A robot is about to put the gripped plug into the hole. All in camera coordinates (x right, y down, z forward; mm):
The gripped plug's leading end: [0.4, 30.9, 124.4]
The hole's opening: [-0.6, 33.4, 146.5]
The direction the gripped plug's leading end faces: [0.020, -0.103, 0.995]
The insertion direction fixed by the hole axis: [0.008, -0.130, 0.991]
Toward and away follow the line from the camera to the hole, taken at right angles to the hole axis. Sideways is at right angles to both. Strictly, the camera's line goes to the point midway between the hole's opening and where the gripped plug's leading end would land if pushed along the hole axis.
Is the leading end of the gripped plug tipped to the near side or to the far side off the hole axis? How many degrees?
2° to the far side
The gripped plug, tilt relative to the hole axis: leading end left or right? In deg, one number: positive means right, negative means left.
1
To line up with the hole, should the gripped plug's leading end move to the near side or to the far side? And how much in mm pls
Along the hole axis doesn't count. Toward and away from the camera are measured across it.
5 mm to the far side
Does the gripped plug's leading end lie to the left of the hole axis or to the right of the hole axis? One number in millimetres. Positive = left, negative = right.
-1
